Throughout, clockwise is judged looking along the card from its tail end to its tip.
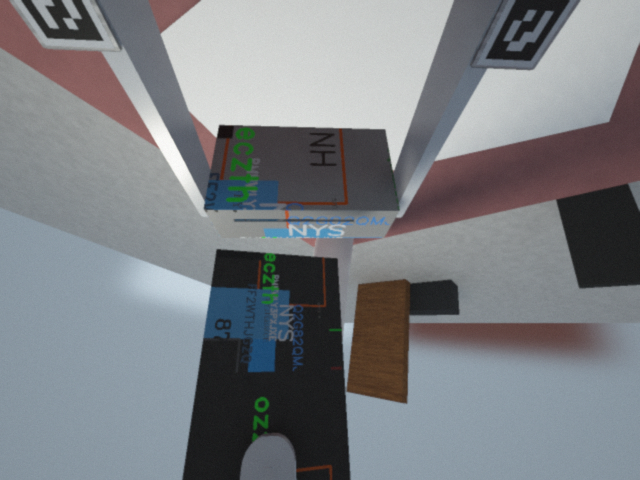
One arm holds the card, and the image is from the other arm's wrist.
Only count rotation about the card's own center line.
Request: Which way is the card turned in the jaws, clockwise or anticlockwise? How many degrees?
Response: 12 degrees clockwise
